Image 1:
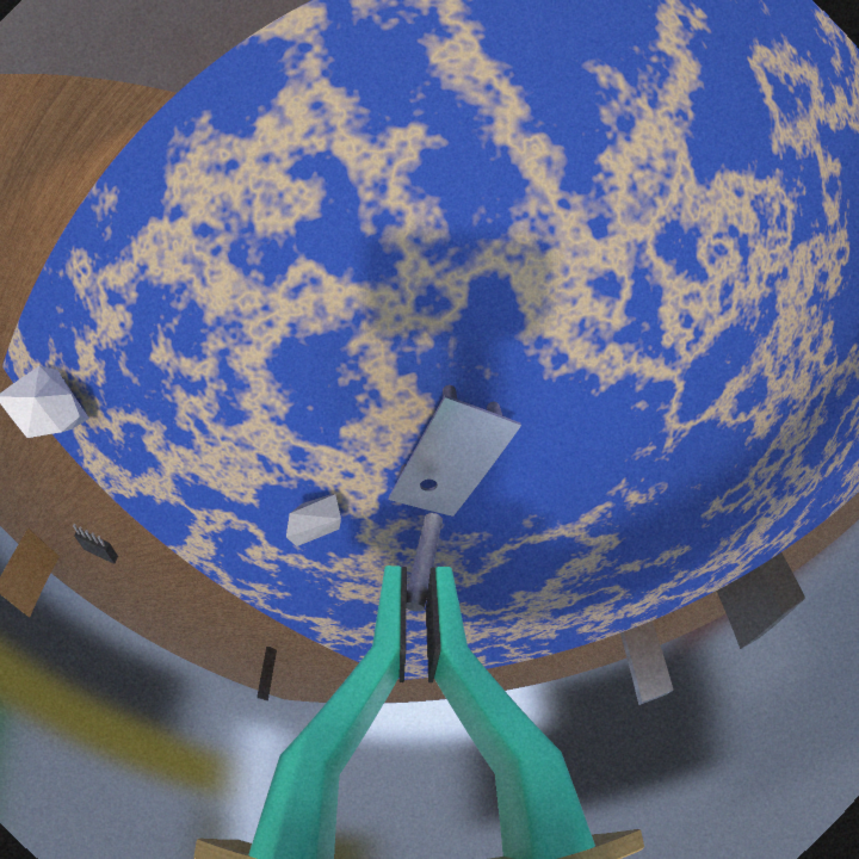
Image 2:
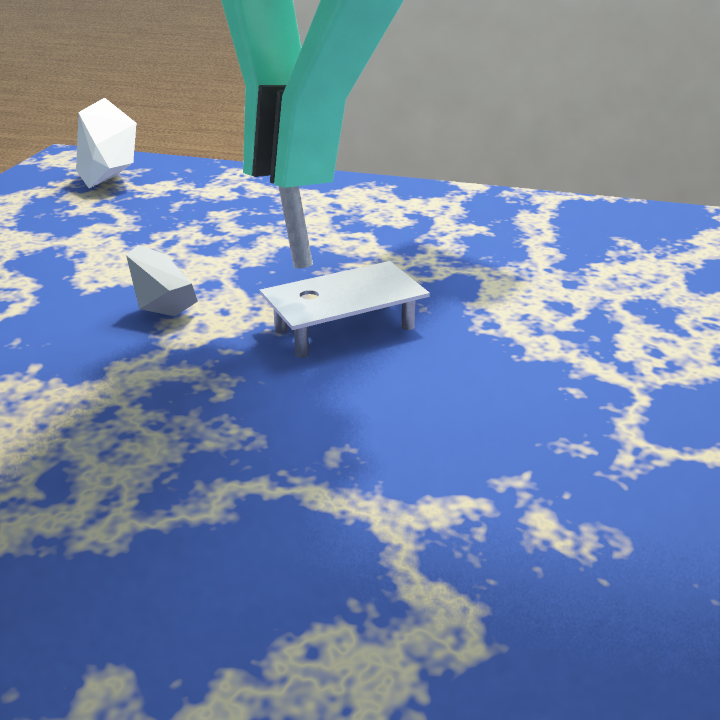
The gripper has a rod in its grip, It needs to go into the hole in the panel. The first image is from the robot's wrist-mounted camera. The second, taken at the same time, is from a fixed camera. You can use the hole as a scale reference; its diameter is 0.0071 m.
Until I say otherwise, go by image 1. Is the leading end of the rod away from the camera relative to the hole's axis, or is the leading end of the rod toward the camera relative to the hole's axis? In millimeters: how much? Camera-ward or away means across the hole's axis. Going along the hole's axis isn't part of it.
Away, 4.2 mm
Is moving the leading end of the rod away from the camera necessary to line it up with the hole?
No
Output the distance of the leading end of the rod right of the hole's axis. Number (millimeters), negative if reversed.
1.3
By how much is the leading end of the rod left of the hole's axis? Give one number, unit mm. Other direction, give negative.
-1.3
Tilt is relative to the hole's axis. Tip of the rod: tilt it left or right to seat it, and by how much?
Left by 12°
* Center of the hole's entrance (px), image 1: (428, 485)
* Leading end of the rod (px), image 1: (433, 518)
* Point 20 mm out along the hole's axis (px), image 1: (430, 525)
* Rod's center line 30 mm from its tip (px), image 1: (418, 588)
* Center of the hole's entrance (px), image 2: (309, 294)
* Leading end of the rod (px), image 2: (303, 265)
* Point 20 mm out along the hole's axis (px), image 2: (307, 244)
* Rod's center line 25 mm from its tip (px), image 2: (290, 195)
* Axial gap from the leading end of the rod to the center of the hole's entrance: 13.8 mm
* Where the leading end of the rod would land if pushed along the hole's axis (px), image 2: (304, 300)
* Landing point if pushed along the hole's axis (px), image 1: (432, 492)
